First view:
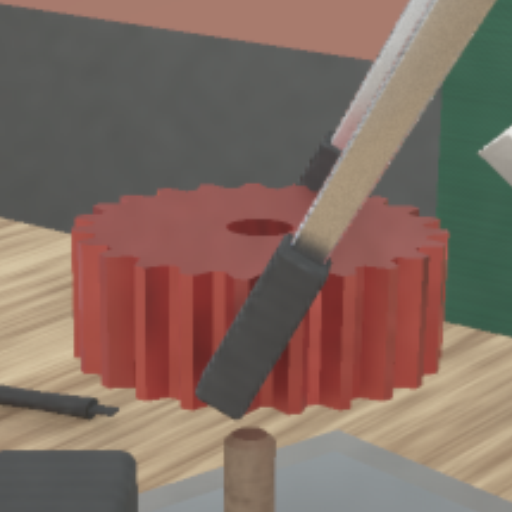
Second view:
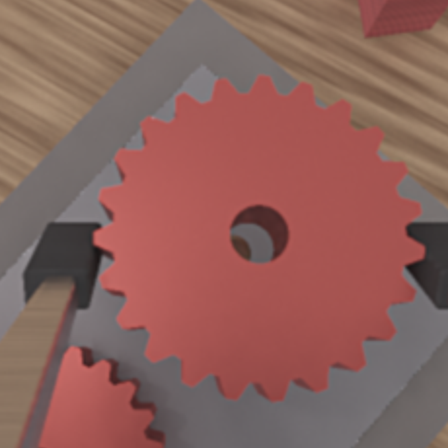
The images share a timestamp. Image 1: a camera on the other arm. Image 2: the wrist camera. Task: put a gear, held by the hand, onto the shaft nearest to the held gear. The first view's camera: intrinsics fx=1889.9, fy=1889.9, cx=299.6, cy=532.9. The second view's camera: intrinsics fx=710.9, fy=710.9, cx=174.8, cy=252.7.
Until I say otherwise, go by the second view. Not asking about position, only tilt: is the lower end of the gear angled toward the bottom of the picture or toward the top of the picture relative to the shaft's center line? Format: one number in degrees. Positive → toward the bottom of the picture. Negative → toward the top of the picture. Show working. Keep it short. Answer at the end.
Lower end at (247,249)
10 mm back along its center line: (253,241)
If it were straight, that would be at (252,241)
The difference has a component of 0.2 px toward the bottom of the picture
At about 5.49 px/mm, that's 0.2 / 5.49 = 0.0 mm
Its upper end leans asin(0.0 / 10) = 0° that way
Answer: 0
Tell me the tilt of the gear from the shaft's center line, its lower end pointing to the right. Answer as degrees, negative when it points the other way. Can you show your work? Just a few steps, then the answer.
Lower end at (247,249)
10 mm back along its center line: (253,241)
If it were straight, that would be at (252,241)
The difference has a component of 1.1 px to the right
At about 5.56 px/mm, that's 1.1 / 5.56 = 0.2 mm
Its upper end leans asin(0.2 / 10) = 1° that way, so its lower end points to the left
Answer: -1
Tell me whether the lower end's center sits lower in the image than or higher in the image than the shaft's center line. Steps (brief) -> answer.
Lower end at (247,249), shaft at (233,252)
Gap along the axis ≈ 12.5 mm
Pushed straight on, it lands at (242,256)
Its miss has a component of 4.4 px toward the bottom of the picture
Scale that way ≈ 4.69 px/mm
Offset = 4.4 / 4.69 = 0.9 mm
Answer: lower
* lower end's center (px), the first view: (258,352)
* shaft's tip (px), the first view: (249,433)
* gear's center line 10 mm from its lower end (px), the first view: (259,288)
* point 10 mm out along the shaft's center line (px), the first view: (250,372)
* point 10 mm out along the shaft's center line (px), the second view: (236,246)
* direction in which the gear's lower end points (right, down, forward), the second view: [0.00, 0.12, 0.99]
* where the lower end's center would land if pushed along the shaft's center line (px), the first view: (257,429)
